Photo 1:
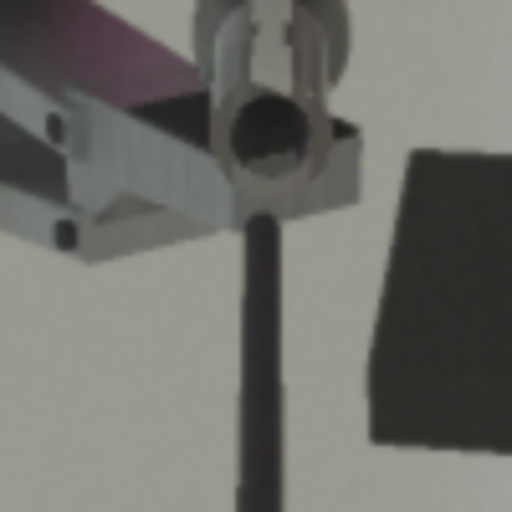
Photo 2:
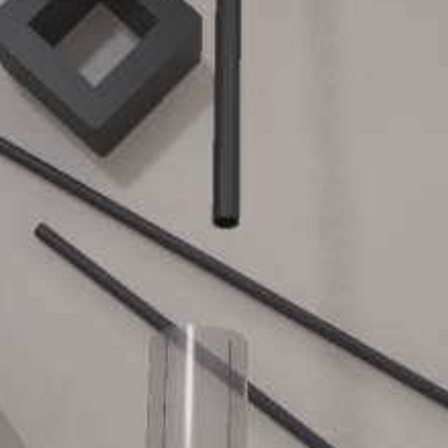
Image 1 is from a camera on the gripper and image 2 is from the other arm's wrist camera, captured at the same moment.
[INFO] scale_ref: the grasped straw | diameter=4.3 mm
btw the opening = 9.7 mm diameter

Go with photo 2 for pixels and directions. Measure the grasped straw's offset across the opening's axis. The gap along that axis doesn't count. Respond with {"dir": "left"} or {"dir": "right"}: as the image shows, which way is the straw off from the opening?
{"dir": "right"}
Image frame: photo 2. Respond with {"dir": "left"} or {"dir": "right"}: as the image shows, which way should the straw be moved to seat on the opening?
{"dir": "left"}
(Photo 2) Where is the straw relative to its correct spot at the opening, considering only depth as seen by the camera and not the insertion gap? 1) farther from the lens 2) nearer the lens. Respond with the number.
2
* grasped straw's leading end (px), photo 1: (262, 230)
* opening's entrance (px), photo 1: (271, 137)
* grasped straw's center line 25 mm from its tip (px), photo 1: (261, 320)
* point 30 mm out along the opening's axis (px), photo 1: (271, 231)
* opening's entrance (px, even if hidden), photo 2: (198, 342)
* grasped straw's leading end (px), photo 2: (225, 222)
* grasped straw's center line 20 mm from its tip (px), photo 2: (227, 109)
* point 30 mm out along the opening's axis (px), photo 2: (201, 164)
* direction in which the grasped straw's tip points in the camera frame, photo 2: [-0.02, 0.97, -0.26]
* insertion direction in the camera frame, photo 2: [-0.02, 0.97, -0.26]
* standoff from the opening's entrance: 19.4 mm
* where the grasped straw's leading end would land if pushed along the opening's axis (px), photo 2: (224, 341)
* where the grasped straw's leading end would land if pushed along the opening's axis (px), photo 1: (263, 170)
